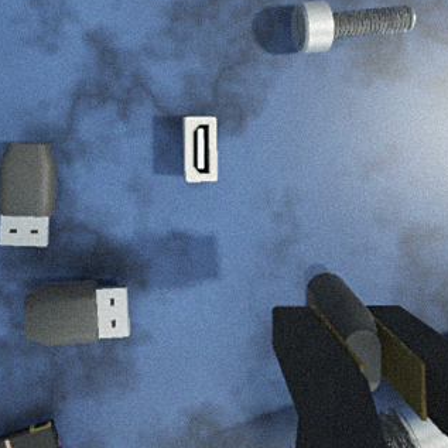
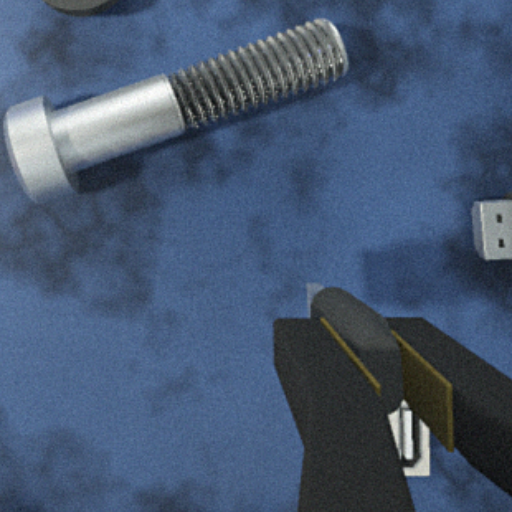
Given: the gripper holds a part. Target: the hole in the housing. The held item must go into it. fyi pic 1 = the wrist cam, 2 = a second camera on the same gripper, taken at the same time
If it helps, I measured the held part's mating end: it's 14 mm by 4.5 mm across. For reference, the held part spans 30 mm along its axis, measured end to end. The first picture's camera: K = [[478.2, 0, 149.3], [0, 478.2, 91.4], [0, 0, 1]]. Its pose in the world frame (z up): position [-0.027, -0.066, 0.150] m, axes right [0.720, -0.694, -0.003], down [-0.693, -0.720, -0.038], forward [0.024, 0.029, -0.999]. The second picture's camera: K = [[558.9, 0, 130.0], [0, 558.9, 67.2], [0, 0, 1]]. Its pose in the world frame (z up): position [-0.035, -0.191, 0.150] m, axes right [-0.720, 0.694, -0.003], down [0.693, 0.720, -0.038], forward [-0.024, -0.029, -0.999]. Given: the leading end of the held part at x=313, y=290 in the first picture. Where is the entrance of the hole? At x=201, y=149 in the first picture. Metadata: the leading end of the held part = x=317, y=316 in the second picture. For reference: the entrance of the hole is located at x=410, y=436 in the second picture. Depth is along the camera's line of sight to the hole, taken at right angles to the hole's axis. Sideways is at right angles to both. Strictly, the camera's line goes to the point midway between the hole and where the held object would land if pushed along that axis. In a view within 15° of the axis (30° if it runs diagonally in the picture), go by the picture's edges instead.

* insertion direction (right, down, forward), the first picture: [0.00, 0.04, 1.00]
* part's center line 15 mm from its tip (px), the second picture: x=345, y=341
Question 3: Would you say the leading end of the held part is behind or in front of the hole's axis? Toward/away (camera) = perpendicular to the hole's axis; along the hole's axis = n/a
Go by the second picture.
in front
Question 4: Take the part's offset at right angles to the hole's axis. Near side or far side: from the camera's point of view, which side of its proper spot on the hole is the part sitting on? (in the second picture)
Near side
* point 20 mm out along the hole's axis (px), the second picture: x=458, y=497
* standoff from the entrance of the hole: 14.8 mm
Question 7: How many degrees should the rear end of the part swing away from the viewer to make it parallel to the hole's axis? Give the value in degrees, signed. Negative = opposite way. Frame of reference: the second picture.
3
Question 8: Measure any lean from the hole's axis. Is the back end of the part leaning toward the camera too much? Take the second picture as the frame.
Yes
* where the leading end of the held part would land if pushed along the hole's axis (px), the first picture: x=295, y=270
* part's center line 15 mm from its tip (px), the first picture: x=334, y=321
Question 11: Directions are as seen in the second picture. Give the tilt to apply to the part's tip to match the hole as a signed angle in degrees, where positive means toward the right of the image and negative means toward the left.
+4°
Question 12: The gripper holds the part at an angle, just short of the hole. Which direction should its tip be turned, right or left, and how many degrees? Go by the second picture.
Right, 4 degrees
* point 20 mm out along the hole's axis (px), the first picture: x=209, y=155
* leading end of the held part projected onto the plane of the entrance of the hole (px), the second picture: x=297, y=291
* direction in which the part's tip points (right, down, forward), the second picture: [-0.02, 0.12, 0.99]
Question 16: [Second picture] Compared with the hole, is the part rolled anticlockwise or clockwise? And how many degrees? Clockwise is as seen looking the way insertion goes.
0°
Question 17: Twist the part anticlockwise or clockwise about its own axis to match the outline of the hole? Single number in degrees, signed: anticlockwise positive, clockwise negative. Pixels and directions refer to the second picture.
0
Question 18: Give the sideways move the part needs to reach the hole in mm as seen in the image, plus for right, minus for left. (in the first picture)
-26.8 mm
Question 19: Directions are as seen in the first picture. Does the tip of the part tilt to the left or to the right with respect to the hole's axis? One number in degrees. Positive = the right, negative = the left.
1
